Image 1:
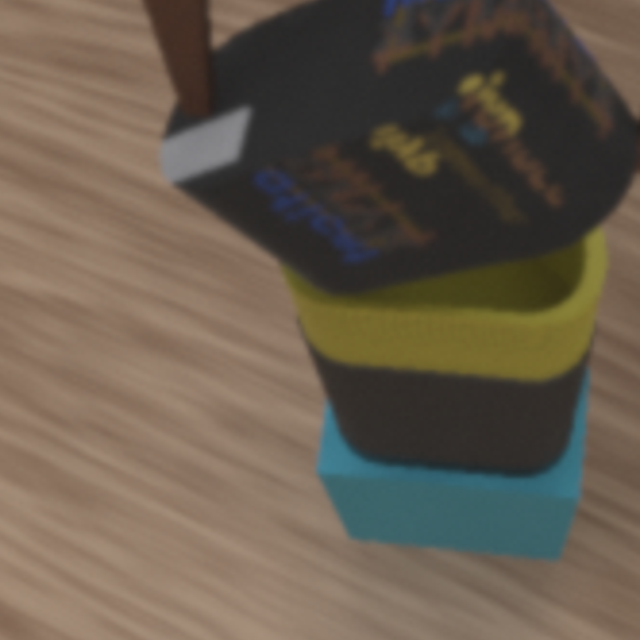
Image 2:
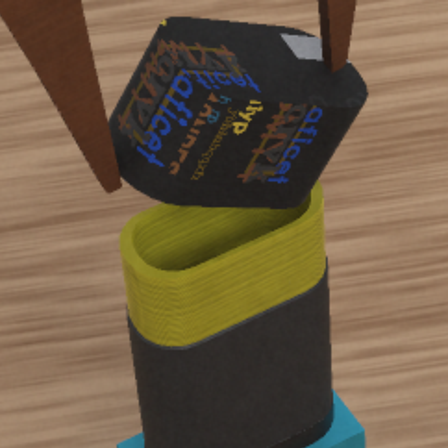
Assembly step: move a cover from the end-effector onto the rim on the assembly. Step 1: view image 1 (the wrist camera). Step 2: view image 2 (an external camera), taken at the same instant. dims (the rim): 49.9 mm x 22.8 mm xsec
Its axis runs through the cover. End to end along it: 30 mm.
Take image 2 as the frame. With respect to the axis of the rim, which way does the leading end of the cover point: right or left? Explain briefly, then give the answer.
Leading end at (205, 166)
20 mm back along its center line: (245, 97)
If it were straight, that would be at (199, 101)
The difference has a component of 46.3 px right
At about 4.59 px/mm, that's 46.3 / 4.59 = 10.1 mm
Its upper end leans asin(10.1 / 20) = 30° that way, so its leading end points left
=> left
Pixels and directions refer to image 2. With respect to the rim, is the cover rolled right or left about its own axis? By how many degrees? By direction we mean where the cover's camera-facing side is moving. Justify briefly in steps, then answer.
Across its leading end, its midline runs from (176, 126) to (234, 208)
Matched to the rim, that would run from (176, 126) to (234, 208)
So it's rolled about 0°
=> 0 degrees
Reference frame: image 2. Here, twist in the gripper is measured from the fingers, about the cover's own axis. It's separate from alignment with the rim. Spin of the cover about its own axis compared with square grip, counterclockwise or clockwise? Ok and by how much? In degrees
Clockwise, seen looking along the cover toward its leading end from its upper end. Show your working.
Across its leading end, its midline runs from (176, 126) to (234, 208)
Square in the fingers, that would run from (174, 126) to (236, 208)
So it's rolled about 2° clockwise
=> 2 degrees clockwise
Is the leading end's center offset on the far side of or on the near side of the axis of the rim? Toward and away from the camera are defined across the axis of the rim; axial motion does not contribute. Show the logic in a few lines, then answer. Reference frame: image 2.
Image 2: leading end at (205, 166), rim at (221, 217)
Image 1: leading end at (457, 191), rim at (441, 246)
Let g be the gap along the axis, d the offset away from image 2's camera, and s the offset to the right in image 2
s ≈ -2.8 mm
In image 2 it looks 11.4 mm out along the axis: 0.69 g + 0.73 d = 11.4
In image 1 it looks 7.4 mm out along the axis: 0.46 g - 0.72 d + 0.52 s = 7.4
Solving: g = 17.6 mm, d = -1.0 mm
=> near side
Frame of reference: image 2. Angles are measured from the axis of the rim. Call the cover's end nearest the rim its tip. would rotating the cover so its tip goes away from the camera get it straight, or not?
yes
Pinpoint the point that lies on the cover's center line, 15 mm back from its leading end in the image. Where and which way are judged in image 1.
(394, 131)
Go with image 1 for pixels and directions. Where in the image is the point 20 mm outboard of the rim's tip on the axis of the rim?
(435, 180)
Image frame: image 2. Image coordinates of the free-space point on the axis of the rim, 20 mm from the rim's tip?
(216, 155)
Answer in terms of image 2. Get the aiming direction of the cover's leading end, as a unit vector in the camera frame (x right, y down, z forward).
[-0.47, 0.66, 0.58]
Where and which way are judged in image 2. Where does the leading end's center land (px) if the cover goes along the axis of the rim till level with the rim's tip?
(210, 221)
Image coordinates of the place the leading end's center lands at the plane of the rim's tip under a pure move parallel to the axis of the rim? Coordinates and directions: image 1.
(460, 249)
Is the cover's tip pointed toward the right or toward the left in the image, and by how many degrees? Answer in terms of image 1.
Toward the right, 30°
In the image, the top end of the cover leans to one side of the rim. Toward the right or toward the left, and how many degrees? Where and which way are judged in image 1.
Toward the left, 30°
